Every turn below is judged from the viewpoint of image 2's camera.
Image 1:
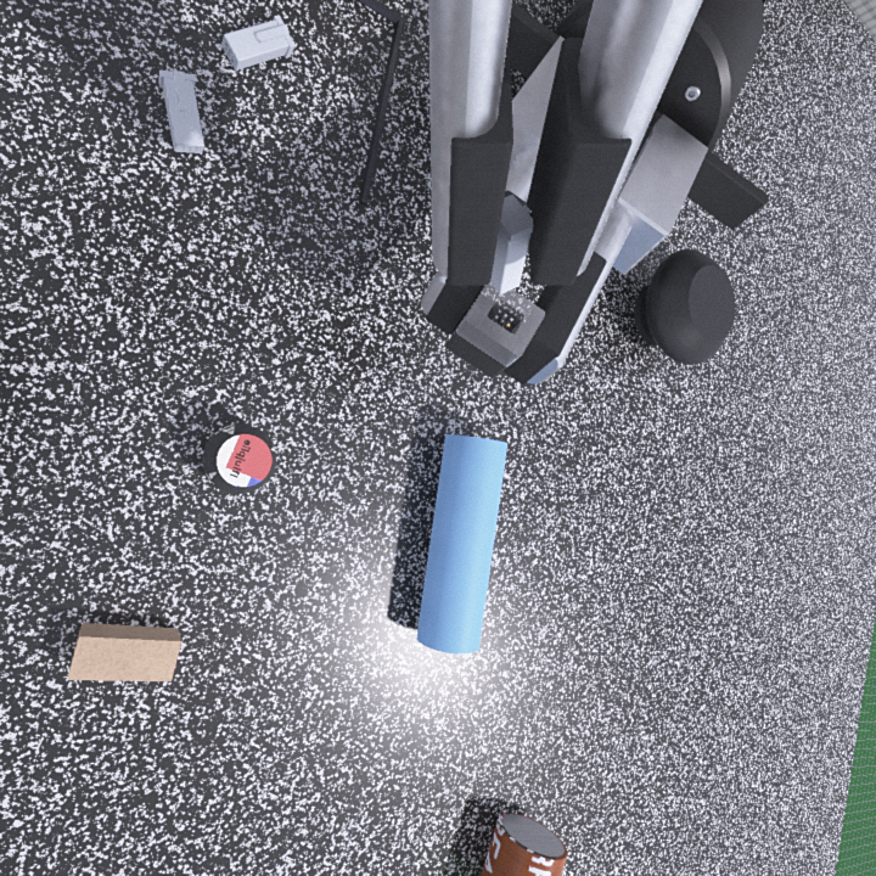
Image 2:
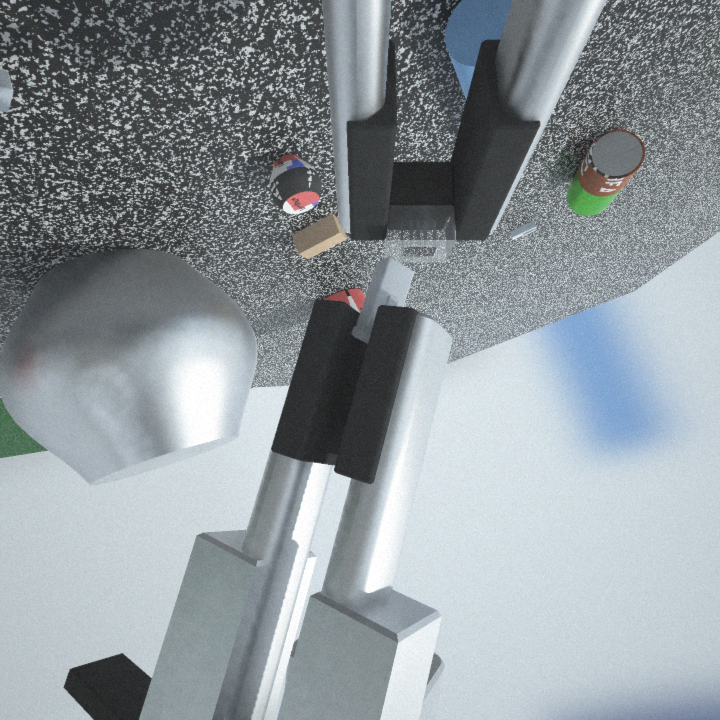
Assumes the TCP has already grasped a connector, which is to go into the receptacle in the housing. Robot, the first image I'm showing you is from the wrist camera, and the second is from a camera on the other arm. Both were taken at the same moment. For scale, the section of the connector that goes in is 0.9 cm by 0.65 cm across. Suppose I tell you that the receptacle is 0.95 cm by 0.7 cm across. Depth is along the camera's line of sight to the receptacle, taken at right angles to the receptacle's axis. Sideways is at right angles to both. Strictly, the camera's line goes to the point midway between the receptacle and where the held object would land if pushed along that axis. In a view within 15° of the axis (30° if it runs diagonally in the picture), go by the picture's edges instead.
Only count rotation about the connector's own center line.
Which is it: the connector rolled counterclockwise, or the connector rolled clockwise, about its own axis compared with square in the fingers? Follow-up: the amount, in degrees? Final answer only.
29° counterclockwise
